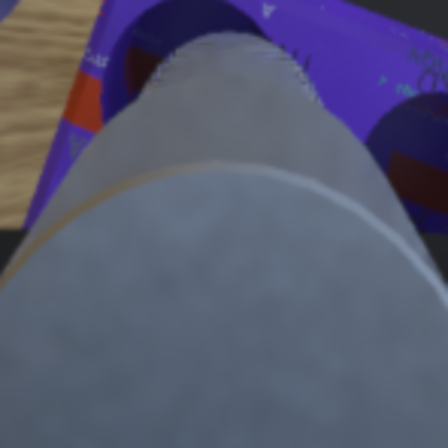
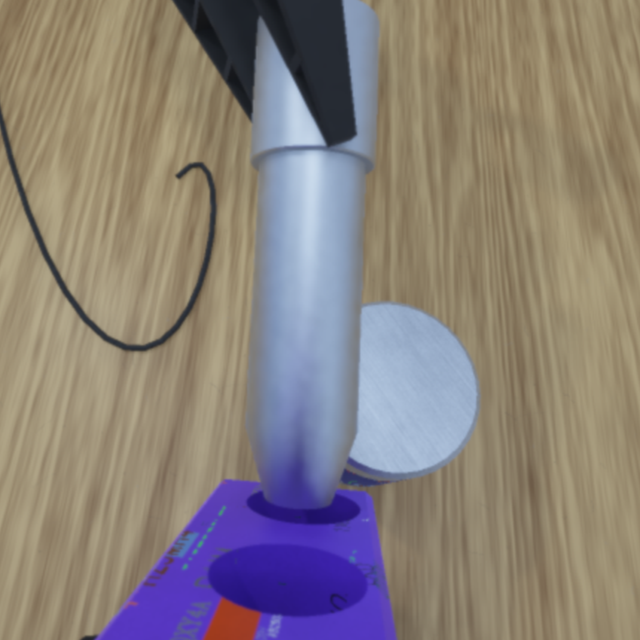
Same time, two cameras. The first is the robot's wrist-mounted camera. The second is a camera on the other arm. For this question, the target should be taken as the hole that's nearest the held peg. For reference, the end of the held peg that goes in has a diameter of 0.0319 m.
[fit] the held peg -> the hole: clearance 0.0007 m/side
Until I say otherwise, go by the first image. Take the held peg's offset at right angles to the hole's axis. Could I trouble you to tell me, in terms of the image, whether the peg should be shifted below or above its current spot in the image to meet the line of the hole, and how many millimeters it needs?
Above, 3 mm
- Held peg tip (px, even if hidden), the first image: (230, 122)
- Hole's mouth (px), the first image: (192, 96)
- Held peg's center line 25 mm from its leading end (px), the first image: (229, 149)
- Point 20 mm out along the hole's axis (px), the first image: (188, 114)
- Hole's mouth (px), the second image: (303, 504)
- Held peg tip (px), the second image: (298, 498)
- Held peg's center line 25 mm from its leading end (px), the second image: (301, 407)
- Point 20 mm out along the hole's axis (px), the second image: (305, 434)
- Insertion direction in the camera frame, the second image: [-0.05, 0.99, -0.12]
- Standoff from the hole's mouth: 4 mm
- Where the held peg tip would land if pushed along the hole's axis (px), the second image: (297, 512)
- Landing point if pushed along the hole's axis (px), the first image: (230, 118)

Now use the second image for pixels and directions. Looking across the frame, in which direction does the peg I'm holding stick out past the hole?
To the left.

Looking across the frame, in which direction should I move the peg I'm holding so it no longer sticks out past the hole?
To the right.

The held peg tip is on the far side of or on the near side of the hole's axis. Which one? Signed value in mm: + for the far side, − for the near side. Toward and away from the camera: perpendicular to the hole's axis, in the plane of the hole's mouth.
-7

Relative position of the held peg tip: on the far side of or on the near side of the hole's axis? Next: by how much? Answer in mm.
7 mm to the near side

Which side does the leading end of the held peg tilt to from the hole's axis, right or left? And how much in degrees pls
0°
